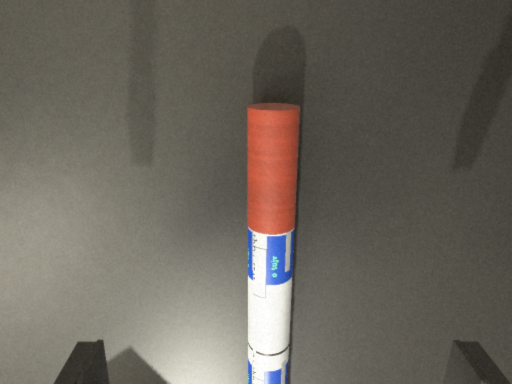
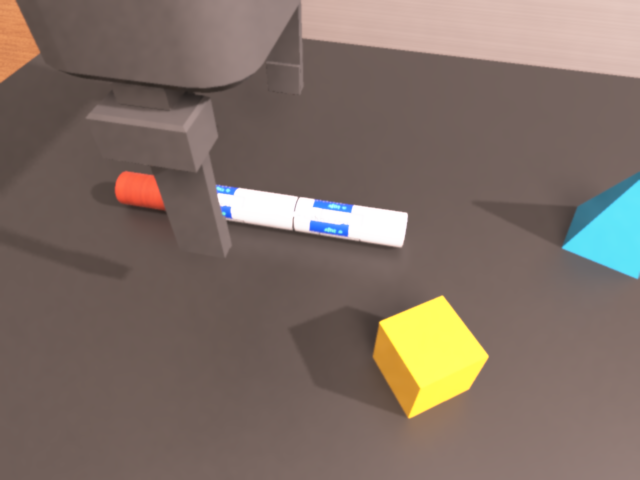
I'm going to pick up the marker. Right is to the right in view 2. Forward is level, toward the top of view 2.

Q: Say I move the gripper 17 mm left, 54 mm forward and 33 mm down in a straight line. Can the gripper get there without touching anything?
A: No.
